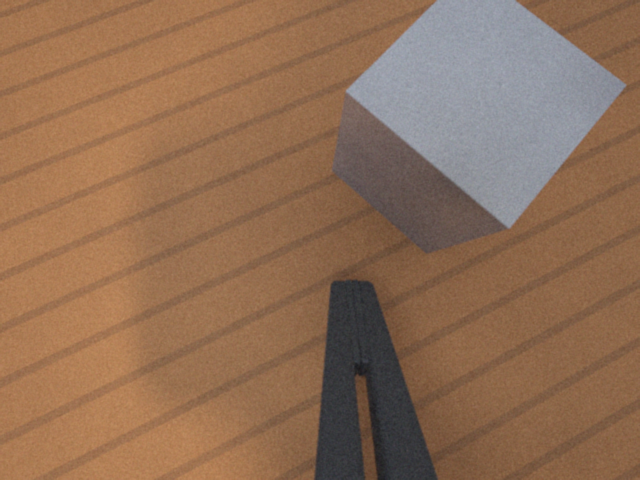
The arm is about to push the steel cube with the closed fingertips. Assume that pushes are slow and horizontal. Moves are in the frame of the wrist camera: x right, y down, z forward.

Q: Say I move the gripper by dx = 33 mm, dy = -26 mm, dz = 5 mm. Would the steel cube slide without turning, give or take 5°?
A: No
